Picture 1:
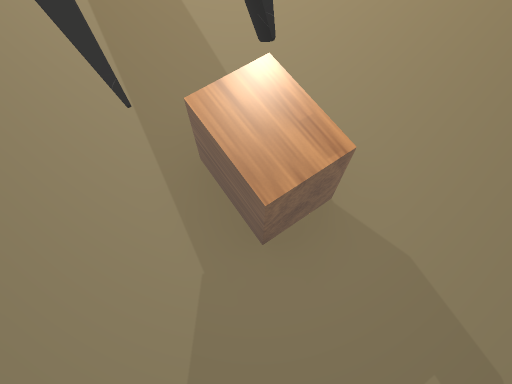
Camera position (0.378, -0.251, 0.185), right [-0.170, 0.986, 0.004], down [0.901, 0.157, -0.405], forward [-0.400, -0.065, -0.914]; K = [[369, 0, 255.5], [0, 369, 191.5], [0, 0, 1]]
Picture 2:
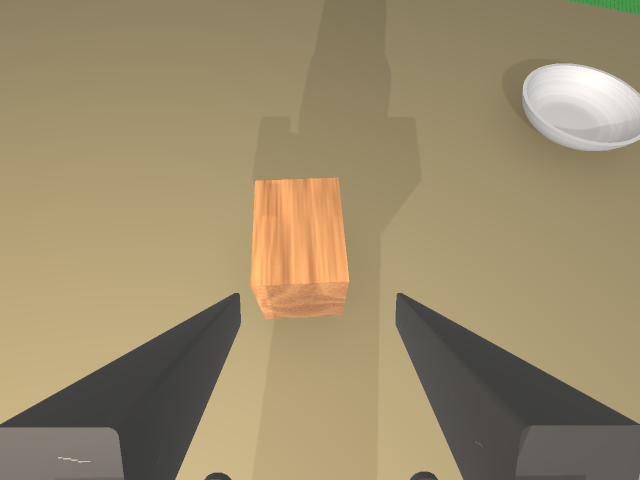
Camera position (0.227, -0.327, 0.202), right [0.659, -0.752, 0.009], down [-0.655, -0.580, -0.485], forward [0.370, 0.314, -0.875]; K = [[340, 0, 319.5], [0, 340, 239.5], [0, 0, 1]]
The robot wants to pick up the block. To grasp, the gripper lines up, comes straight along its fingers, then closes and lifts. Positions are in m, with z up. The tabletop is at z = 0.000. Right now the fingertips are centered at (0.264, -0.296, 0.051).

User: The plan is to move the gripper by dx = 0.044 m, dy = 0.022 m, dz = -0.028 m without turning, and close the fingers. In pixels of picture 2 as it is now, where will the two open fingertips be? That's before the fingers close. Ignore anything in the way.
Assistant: (279, 246) and (398, 246)

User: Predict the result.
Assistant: A finger hits the block on the way in.

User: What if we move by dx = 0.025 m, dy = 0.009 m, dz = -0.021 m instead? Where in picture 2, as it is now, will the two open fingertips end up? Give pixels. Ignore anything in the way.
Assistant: (270, 276) and (400, 276)

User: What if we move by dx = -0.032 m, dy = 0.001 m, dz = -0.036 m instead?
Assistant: (206, 374) and (344, 374)

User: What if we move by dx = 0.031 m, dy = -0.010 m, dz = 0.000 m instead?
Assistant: (303, 273) and (450, 273)

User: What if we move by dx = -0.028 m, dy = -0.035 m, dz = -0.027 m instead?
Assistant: (257, 419) and (410, 419)

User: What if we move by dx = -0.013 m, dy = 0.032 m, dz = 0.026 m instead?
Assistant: (150, 259) and (326, 259)

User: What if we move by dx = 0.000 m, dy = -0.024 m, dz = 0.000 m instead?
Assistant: (278, 344) and (441, 343)
